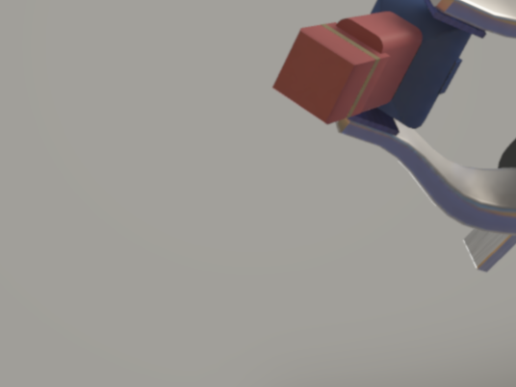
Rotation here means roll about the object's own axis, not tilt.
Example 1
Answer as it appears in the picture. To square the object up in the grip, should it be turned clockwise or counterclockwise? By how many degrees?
clockwise, 13°
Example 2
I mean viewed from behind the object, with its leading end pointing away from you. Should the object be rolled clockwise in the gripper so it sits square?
no
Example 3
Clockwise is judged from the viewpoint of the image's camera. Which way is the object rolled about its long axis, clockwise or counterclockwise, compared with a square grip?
counterclockwise
